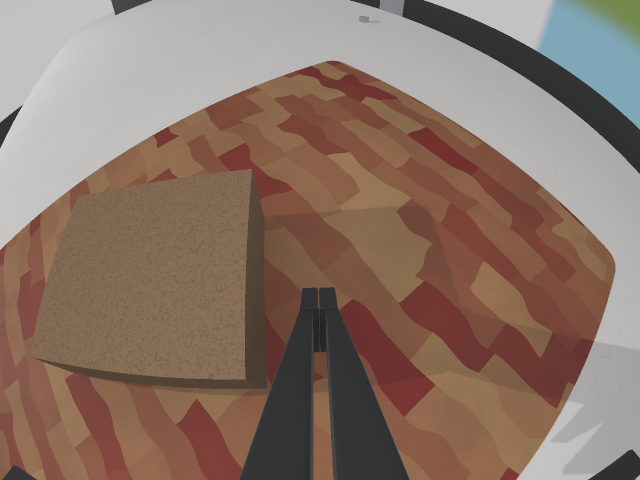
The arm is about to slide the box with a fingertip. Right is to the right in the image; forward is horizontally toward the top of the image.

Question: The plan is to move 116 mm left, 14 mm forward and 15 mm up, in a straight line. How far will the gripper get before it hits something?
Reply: About 12 mm

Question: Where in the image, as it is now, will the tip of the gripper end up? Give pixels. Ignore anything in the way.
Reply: (72, 253)

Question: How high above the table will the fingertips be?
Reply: 22 mm
